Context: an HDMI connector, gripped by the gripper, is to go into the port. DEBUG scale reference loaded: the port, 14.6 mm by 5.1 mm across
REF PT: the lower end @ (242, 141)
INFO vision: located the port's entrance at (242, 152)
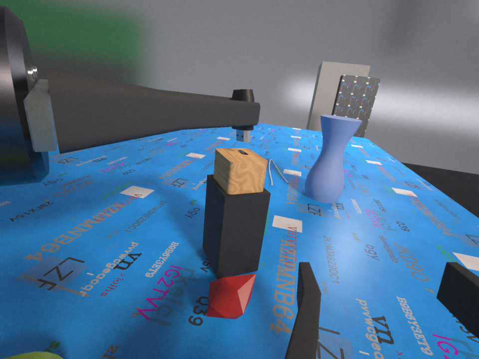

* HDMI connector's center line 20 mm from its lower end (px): (242, 114)
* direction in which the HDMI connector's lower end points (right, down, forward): [-0.01, 0.95, 0.30]
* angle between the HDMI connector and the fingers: 88°
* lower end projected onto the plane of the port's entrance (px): (240, 154)
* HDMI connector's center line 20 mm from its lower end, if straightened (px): (245, 114)

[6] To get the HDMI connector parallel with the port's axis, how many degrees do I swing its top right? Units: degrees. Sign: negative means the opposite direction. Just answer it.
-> 6

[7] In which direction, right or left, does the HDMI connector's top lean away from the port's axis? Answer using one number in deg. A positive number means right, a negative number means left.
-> -6

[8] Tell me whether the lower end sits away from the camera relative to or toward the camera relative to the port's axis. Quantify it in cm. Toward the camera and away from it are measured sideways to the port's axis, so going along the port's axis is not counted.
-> Unclear from this view: somewhere between 1.10 cm toward and 0.20 cm away. I'd look again from closer, or from another side.

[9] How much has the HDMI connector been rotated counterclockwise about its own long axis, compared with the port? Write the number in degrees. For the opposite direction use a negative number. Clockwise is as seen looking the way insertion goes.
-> 11
